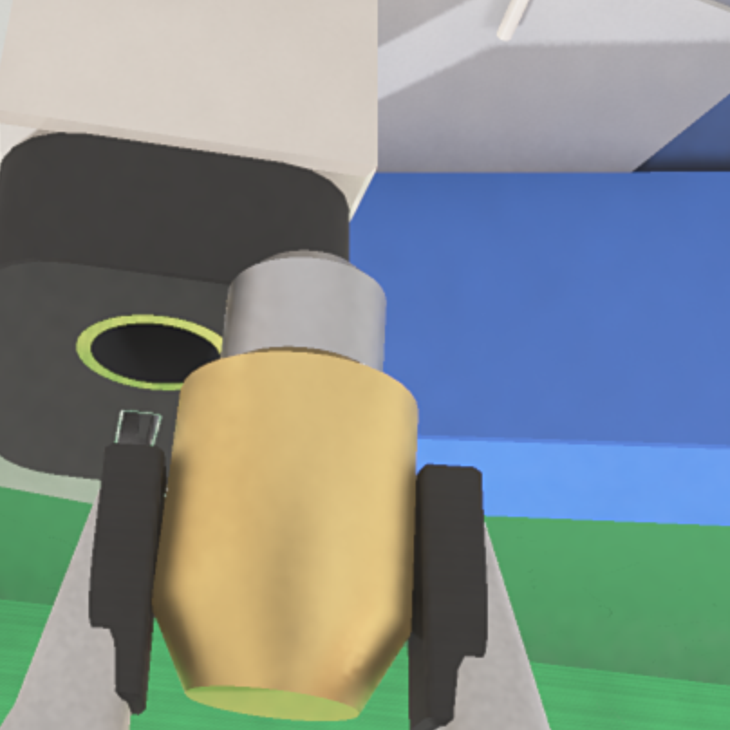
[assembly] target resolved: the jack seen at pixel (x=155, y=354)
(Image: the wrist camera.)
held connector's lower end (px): (307, 281)
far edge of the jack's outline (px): (157, 383)
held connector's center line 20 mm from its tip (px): (291, 466)
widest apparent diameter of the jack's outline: 131 px
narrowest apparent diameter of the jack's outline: 60 px
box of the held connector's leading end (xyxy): [253, 250, 362, 309]
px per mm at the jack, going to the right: 8.2
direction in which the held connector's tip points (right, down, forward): [0.13, -0.90, 0.41]
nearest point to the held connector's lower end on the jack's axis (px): (153, 373)
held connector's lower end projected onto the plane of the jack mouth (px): (308, 260)
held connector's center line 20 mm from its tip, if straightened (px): (301, 467)
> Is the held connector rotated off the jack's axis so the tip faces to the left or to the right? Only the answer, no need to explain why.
right
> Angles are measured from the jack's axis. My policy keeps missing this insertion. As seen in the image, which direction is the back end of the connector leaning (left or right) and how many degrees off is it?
Left, 3 degrees
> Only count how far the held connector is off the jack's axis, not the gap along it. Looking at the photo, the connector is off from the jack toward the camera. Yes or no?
Yes
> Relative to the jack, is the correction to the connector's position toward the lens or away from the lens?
Away from the lens
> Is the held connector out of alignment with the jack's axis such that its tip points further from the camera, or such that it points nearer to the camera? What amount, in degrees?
0°
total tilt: 3°
